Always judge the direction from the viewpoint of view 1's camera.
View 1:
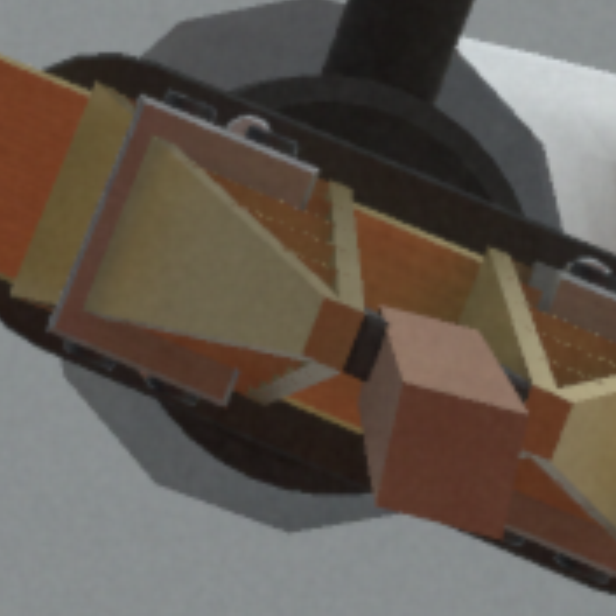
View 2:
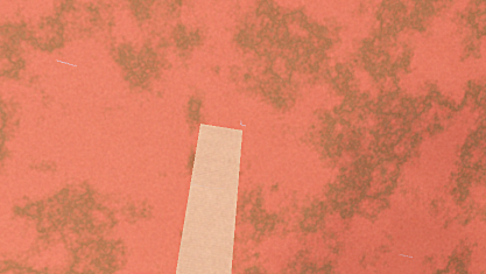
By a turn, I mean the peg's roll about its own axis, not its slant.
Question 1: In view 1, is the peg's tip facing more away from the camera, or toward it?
toward
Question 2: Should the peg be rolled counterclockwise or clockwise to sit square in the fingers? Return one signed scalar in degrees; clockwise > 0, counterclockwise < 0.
+9
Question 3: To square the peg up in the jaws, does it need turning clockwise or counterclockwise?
clockwise
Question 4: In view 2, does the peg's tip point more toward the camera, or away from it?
away
